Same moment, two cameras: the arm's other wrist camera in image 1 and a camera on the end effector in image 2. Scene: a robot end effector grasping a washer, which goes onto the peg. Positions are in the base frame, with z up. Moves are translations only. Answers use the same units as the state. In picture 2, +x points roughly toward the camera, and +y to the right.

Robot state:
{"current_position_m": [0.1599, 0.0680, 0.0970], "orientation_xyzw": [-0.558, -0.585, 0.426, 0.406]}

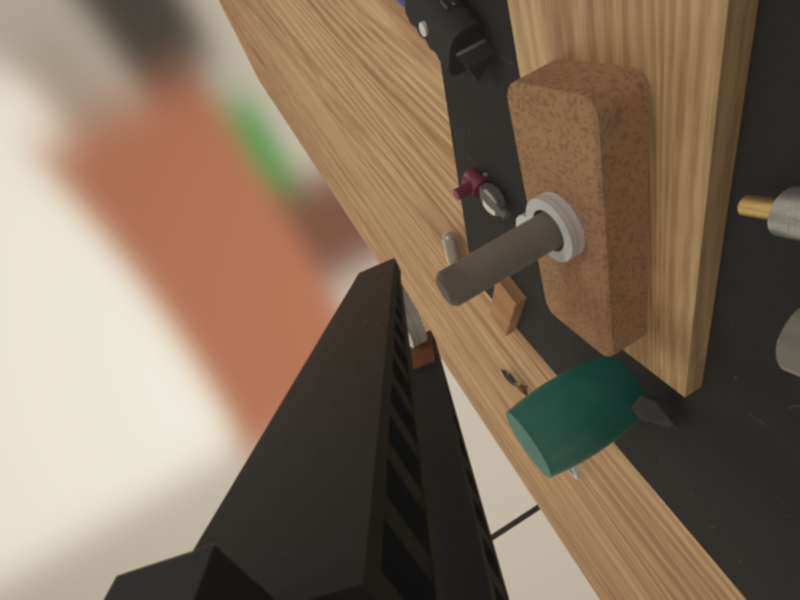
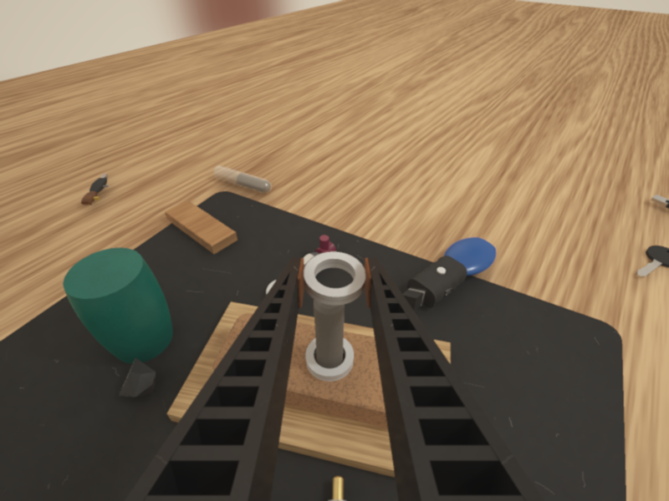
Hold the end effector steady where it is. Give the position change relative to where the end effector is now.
[0.0000, 0.0000, 0.0000]
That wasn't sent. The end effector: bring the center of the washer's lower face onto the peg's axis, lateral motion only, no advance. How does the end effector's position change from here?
[-0.0016, -0.0026, 0.0000]
